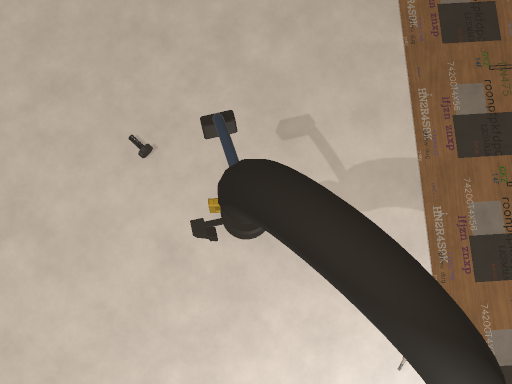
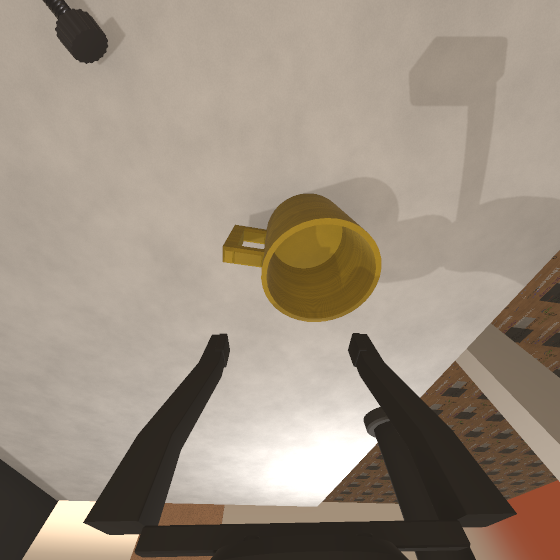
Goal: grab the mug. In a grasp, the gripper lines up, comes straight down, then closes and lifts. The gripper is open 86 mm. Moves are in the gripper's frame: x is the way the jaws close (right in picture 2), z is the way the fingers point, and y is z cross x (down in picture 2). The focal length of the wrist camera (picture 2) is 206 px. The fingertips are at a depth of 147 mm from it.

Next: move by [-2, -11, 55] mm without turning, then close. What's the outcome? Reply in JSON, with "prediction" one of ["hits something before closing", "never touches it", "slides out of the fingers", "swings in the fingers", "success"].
{"prediction": "hits something before closing"}

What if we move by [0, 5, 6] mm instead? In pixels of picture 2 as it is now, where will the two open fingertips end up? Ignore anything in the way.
[231, 340] and [345, 340]

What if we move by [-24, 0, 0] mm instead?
[194, 342] and [316, 341]

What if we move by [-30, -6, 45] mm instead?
[203, 296] and [301, 297]

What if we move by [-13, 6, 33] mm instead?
[221, 316] and [321, 316]
